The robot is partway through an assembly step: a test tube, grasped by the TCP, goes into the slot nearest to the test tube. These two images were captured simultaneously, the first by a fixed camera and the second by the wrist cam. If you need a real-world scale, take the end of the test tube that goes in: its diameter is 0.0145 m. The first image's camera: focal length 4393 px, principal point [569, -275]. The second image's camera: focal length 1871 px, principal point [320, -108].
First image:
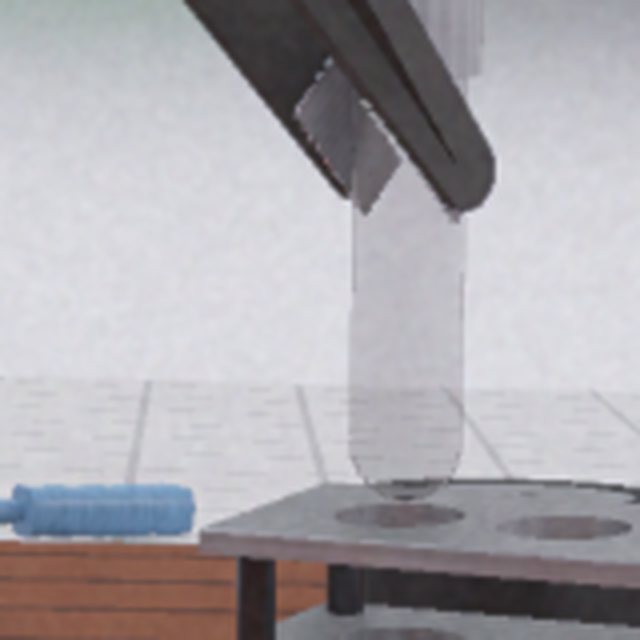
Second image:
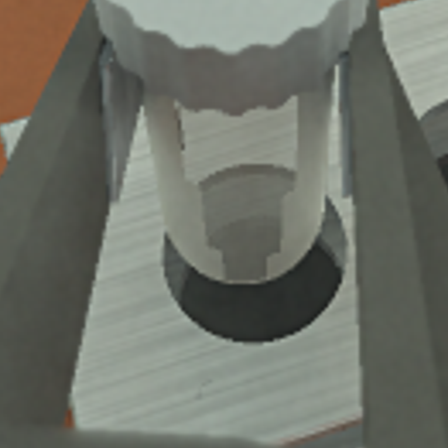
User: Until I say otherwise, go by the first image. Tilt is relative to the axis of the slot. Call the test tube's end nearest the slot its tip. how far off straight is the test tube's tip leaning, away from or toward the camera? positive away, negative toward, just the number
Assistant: +2.5°
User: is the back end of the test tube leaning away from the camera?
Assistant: no
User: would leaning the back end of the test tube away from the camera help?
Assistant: yes
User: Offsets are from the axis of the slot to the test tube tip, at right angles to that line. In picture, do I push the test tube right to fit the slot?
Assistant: No
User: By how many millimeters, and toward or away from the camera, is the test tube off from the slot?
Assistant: 2.1 mm away from the camera.
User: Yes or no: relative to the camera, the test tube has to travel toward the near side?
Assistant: Yes
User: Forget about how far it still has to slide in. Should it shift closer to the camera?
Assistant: Yes
